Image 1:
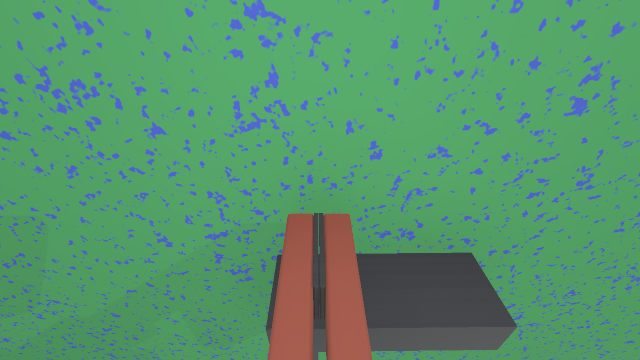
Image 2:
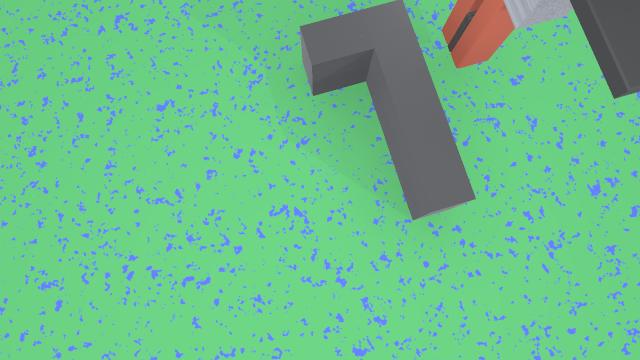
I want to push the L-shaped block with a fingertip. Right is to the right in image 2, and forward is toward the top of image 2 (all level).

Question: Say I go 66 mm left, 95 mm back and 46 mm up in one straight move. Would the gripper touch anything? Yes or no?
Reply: Yes
